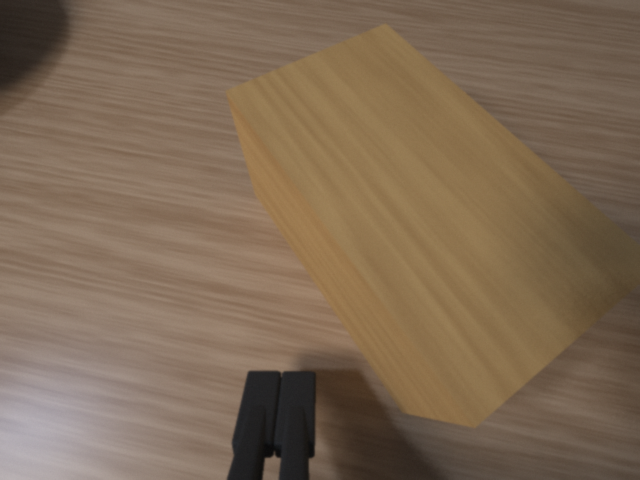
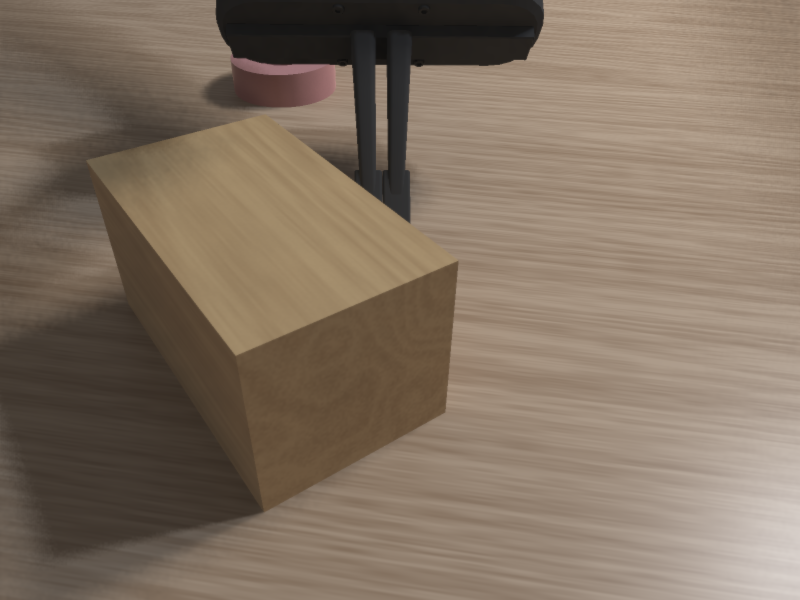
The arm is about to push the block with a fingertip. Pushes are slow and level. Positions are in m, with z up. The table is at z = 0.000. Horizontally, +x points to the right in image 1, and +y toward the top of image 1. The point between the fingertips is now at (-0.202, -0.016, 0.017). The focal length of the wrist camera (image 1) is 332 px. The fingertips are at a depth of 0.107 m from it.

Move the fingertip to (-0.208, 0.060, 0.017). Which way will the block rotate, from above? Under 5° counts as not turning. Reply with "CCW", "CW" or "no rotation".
CW

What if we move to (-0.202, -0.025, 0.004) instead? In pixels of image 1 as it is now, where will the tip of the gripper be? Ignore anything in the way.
(284, 406)

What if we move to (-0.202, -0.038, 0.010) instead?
(280, 453)
